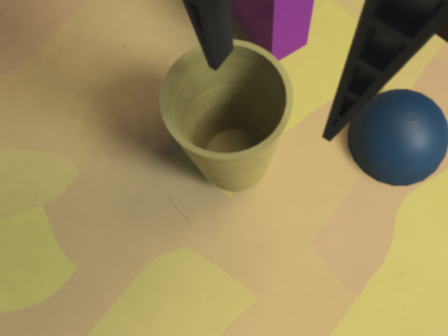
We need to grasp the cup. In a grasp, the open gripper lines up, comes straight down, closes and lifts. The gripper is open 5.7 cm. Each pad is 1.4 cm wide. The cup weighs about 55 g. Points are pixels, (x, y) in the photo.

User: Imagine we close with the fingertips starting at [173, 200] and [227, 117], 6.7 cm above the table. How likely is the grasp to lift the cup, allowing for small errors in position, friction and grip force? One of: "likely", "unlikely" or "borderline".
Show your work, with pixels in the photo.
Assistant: Way in: clear.
The fingers overlap it by 1.9 cm from their tips.
Width at the pads: 0.5 cm
Once gripped, the pads press on it about 10° from head-on.
Weight: about 55 g
Center of mass: [231, 134], 3.2 cm horizontally from the middle of where it's gripped
The pads can hold that.
Answer: likely
